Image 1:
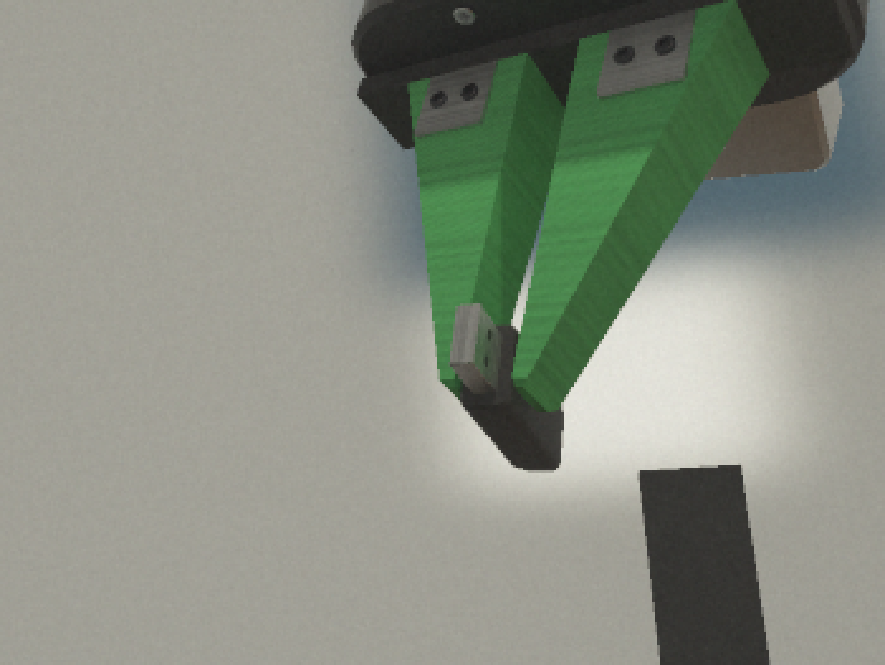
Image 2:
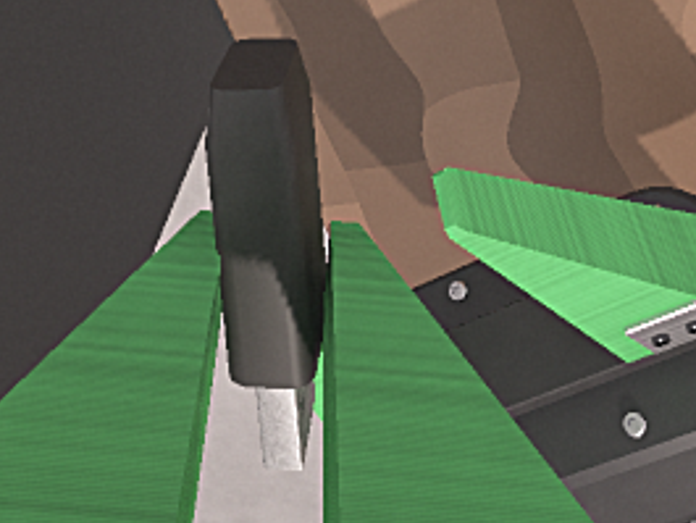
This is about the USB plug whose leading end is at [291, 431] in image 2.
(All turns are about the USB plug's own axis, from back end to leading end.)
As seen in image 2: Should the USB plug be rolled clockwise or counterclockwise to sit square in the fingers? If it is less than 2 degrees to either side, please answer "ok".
Counterclockwise
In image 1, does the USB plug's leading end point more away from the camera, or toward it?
Toward
